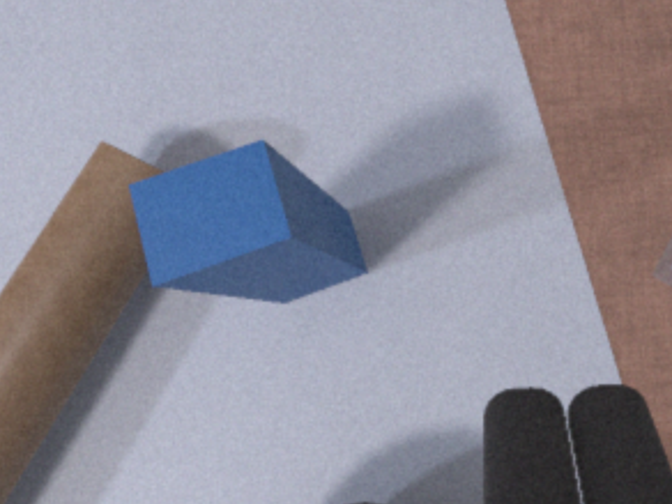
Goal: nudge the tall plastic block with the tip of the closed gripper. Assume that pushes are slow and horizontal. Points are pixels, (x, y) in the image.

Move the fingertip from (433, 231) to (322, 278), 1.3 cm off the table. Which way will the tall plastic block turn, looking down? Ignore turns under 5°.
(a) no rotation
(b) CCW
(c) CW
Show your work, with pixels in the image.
In the image, it goes mostly left.
The center of mass is at (276, 239). Projected to the push's height, it's at (307, 252).
The push's line passes below the center of mass.
Pushing left, below the center of mass, turns it clockwise.
Answer: c
